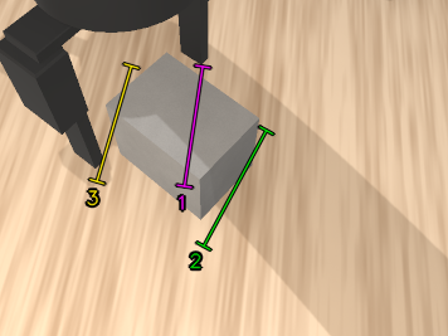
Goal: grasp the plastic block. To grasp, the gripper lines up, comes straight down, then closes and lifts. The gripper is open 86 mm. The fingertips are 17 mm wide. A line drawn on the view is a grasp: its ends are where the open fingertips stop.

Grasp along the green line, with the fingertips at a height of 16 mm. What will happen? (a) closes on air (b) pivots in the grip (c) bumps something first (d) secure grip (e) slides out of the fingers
e
